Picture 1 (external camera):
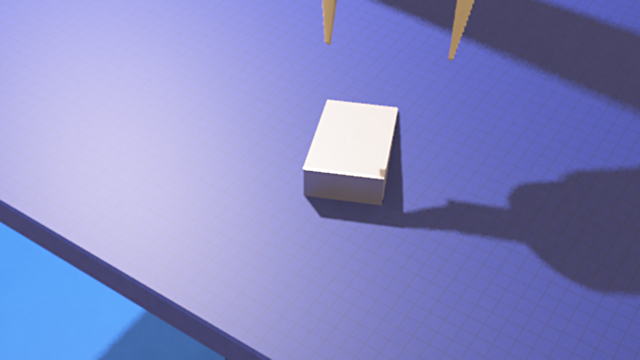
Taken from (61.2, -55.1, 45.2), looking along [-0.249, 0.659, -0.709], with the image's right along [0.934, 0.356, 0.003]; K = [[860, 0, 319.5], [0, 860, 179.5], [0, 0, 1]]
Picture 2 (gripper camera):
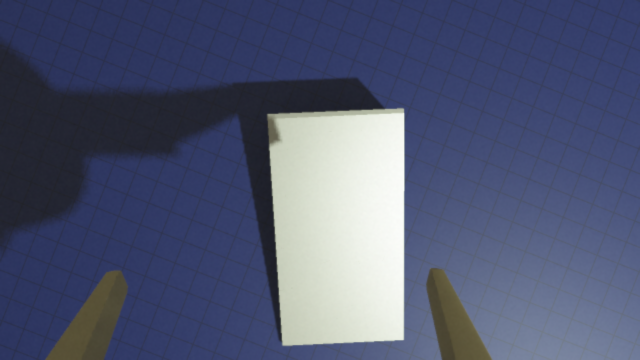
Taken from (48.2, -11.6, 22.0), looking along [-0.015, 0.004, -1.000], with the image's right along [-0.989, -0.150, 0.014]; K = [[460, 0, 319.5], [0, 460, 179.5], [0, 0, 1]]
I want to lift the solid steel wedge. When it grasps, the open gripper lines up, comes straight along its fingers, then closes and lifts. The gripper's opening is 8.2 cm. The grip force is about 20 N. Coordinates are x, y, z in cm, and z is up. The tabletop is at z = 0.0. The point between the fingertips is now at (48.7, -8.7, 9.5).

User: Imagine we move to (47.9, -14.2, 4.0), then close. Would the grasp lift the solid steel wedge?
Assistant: No

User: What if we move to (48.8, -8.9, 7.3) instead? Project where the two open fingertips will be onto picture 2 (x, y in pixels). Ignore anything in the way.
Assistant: (153, 257) and (410, 255)
